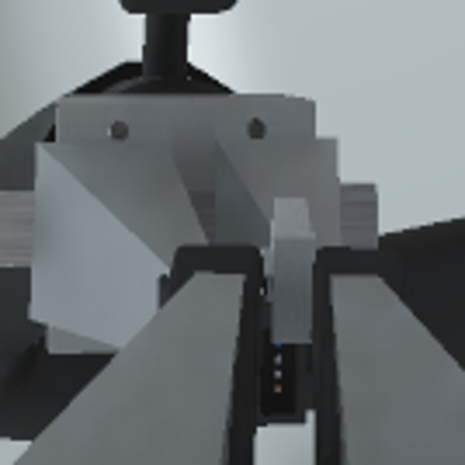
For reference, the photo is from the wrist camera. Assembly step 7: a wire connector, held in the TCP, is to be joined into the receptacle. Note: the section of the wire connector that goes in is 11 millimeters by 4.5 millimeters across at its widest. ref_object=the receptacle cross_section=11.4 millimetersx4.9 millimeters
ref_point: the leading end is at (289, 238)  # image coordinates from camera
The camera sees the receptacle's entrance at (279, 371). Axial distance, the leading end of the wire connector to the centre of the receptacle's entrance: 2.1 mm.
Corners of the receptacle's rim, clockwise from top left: (261, 328), (297, 327), (296, 414), (260, 415)

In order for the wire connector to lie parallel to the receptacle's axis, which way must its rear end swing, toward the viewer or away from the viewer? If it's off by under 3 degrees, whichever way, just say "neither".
neither
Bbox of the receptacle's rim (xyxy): [260, 327, 297, 415]

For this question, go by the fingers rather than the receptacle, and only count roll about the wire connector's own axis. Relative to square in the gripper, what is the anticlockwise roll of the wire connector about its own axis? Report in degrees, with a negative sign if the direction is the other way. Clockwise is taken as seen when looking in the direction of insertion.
0.1
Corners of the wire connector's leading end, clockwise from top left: (273, 197), (307, 197), (305, 280), (272, 280)
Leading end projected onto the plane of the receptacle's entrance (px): (288, 233)
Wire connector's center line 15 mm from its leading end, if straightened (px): (302, 280)

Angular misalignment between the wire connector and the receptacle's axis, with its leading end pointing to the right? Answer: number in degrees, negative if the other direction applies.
4.5

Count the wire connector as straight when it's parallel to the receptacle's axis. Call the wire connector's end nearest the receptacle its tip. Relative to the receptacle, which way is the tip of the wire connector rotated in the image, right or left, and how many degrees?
Right, 4.5 degrees

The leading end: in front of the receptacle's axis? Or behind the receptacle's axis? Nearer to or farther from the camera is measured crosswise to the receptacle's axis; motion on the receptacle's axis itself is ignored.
In front

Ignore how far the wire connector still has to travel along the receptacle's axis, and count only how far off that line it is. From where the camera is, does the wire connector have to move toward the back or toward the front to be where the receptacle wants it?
back
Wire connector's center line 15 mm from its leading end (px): (293, 284)
